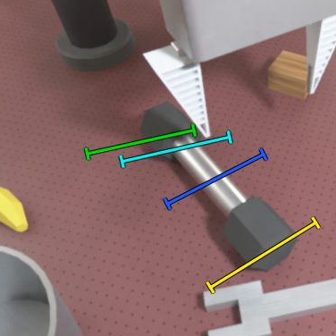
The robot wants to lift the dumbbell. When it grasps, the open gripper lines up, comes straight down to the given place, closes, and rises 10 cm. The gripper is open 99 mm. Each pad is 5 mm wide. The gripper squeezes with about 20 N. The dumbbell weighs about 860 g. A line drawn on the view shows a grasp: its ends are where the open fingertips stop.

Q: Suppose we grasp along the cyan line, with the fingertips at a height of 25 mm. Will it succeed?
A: No
